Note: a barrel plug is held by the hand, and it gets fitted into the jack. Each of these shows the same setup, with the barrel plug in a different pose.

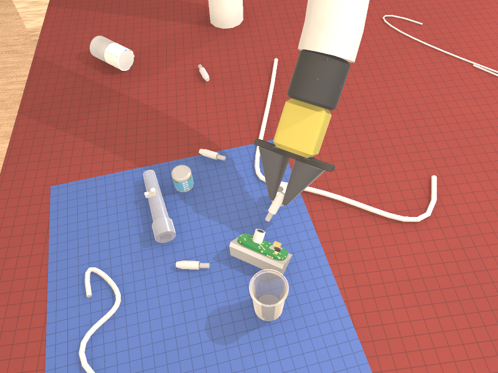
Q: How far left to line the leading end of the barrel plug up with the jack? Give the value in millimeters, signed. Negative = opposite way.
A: 3.1
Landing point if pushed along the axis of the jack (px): (263, 230)
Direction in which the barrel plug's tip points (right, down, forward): [-0.45, 0.84, 0.31]

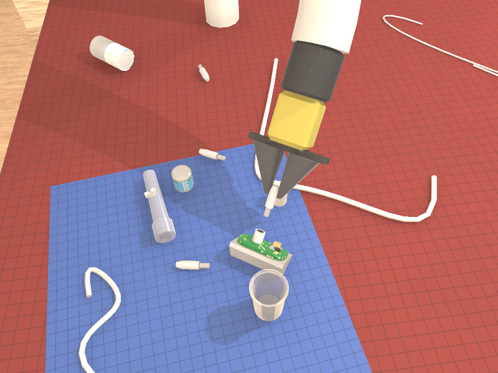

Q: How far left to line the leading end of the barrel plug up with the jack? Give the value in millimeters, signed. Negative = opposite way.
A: 0.6
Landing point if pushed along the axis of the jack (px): (261, 230)
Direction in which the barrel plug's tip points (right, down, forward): [-0.29, 0.91, 0.30]
